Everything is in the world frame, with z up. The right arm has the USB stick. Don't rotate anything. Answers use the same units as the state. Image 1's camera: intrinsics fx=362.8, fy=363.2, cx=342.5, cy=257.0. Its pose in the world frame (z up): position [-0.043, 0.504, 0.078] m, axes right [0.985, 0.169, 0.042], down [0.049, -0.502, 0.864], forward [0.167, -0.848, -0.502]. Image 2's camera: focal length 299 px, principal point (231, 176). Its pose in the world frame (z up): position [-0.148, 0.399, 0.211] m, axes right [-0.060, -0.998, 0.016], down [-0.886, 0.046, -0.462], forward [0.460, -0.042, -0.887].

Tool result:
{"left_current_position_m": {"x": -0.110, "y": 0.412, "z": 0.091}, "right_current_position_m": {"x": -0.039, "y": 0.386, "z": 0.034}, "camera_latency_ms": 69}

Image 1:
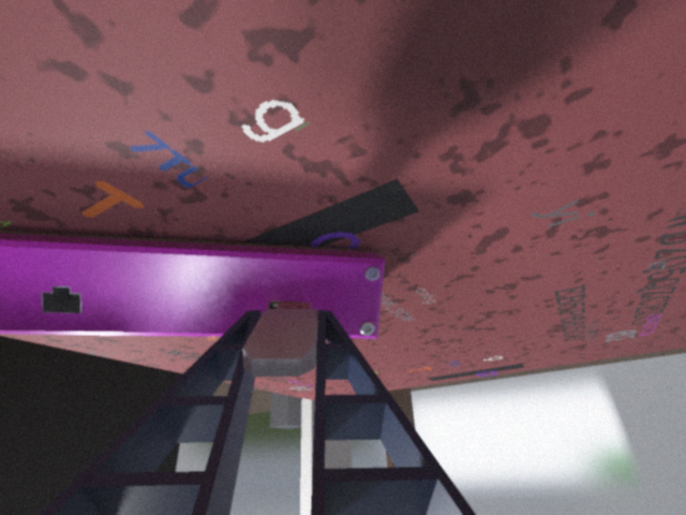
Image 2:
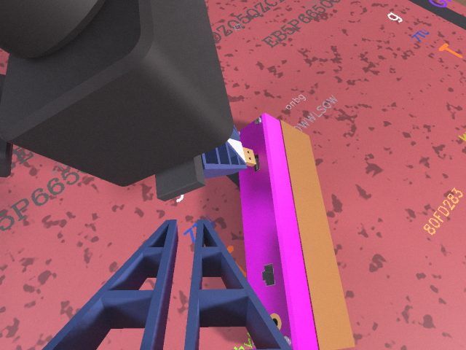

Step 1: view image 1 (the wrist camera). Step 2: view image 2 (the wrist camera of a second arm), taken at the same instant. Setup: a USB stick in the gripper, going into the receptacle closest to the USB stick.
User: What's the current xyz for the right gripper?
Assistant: {"x": -0.039, "y": 0.386, "z": 0.034}
